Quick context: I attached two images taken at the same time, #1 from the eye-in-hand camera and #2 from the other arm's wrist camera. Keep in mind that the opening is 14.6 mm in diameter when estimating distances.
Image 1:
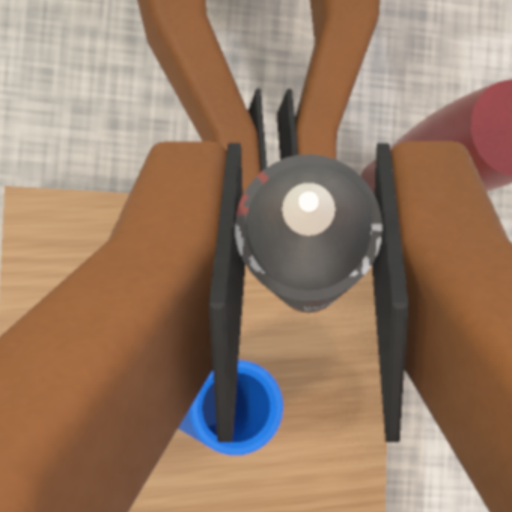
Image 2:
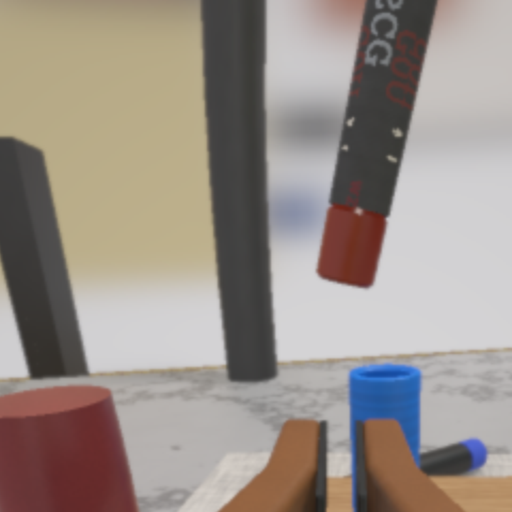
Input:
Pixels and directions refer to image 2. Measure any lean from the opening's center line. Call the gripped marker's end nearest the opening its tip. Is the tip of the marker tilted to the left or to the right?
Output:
The tip is tilted to the left.
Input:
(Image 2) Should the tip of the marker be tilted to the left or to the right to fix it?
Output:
The tip should be tilted to the right.
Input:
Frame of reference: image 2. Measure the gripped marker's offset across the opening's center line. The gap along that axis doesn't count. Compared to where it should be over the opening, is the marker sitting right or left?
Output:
left
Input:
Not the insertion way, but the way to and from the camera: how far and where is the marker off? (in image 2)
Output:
25.7 mm too close to the camera
